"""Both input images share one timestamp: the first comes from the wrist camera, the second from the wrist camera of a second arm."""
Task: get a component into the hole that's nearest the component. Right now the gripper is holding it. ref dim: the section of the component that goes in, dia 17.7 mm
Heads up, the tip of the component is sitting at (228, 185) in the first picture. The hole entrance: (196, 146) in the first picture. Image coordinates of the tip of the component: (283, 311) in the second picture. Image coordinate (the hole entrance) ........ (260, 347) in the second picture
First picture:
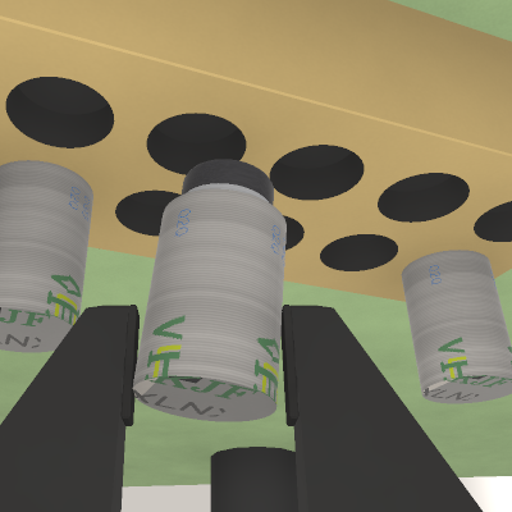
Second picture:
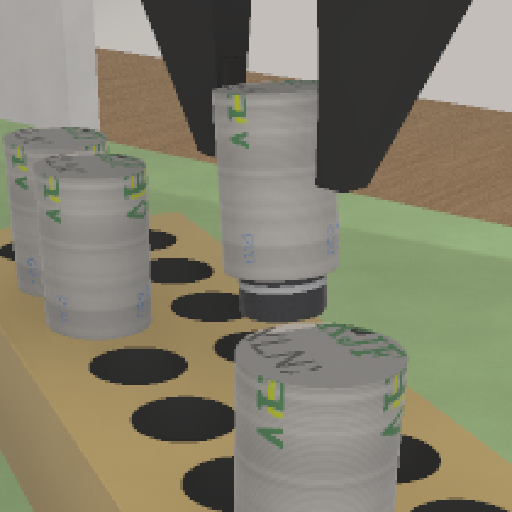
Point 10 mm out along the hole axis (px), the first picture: (196, 187)
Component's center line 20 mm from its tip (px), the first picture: (218, 277)
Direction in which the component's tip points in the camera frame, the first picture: [0.11, -0.85, 0.52]
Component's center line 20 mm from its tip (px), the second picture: (279, 210)
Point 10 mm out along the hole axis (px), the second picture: (261, 302)
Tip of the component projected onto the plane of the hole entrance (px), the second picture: (282, 356)
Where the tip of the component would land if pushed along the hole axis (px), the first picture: (228, 146)
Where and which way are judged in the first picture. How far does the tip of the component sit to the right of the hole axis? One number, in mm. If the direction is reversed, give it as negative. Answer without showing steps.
6.4
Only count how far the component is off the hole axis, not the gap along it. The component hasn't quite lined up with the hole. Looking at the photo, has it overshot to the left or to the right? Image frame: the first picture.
It has overshot to the right.
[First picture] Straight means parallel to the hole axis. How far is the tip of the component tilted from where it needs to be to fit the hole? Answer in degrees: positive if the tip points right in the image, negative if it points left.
+6°
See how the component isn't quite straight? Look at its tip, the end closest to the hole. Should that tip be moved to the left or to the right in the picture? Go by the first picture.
Left
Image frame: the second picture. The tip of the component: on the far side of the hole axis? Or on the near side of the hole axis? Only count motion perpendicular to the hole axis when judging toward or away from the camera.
Near side
